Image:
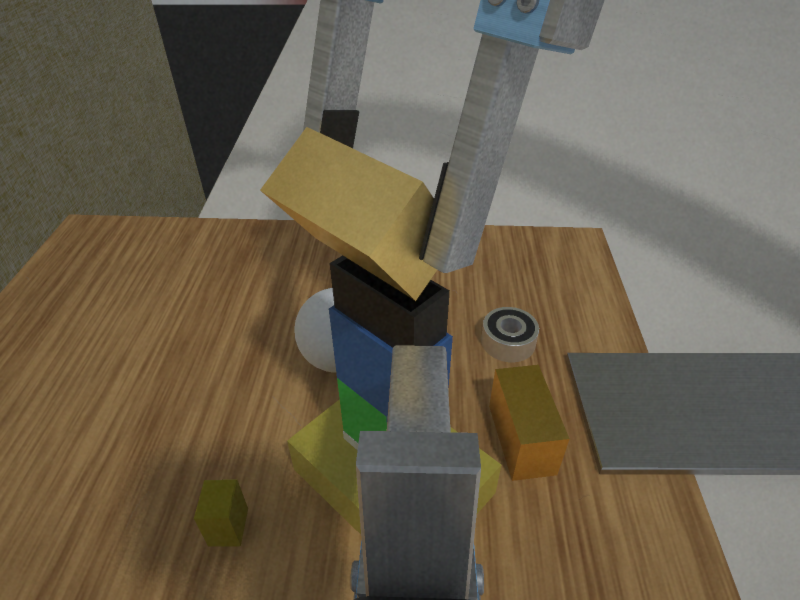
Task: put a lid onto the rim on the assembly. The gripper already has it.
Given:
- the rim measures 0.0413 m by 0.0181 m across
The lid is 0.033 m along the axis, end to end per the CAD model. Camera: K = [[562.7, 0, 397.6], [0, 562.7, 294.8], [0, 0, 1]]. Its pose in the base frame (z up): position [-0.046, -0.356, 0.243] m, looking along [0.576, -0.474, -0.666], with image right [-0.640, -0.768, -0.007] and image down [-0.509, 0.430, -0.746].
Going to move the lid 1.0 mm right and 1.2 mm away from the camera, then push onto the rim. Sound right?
No. Tilt the lid's rear end 23 deg right and 25 deg away from the camera, pivoting on its bottom. Then make that move, and guide it straight on.
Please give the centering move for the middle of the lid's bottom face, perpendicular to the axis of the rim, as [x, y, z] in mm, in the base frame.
[0.3, -1.6, 0.0]
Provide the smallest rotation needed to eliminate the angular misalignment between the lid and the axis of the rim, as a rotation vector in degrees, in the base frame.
[33, 4, 0]
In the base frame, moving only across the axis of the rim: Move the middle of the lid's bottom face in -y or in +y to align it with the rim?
-y
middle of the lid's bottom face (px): x=383, y=238
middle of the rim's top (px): x=387, y=276
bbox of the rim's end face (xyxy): [329, 241, 449, 317]
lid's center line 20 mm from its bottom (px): x=356, y=208
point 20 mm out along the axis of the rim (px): x=386, y=229
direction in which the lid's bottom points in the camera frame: [0.39, 0.35, 0.85]
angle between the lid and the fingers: 52 deg
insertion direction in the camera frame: [0.01, 0.75, 0.67]
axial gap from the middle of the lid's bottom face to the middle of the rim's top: 17.5 mm
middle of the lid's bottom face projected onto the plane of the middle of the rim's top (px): x=384, y=278
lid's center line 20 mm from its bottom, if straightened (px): x=382, y=184
